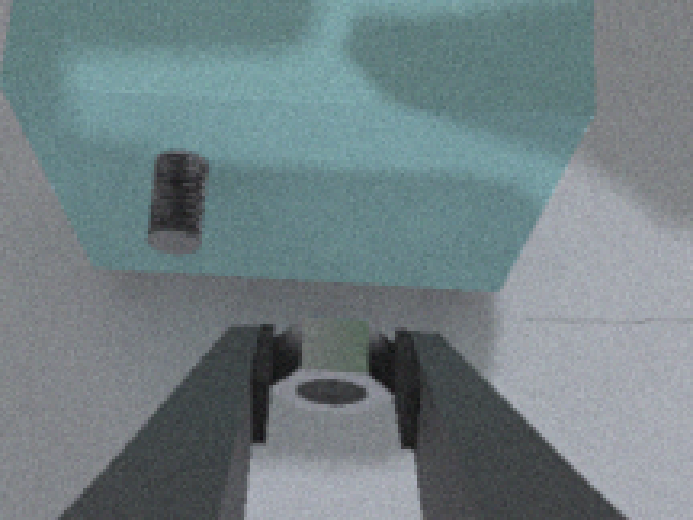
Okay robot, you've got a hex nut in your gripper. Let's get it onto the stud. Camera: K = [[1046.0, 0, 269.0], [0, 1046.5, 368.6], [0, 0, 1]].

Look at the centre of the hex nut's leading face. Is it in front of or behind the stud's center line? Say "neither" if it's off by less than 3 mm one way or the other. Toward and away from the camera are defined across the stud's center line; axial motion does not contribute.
in front
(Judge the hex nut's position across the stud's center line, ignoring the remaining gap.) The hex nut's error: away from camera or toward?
Toward the camera.
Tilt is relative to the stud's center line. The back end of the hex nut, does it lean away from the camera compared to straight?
No
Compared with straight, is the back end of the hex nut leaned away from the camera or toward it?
Toward the camera
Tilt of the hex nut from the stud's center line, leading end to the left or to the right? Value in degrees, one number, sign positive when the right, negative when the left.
1
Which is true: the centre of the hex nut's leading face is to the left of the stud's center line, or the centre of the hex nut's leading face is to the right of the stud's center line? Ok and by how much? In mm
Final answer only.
right, 27 mm
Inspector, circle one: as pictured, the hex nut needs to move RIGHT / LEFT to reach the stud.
Left
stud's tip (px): (173, 244)
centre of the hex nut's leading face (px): (334, 339)
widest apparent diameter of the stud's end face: 55 px
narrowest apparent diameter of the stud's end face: 21 px
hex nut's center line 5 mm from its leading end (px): (332, 370)
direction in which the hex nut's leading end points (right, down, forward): [0.08, -0.92, 0.38]
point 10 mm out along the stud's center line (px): (167, 298)
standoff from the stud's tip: 22 mm
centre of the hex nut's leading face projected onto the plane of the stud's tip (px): (342, 204)
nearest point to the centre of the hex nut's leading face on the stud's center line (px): (160, 365)
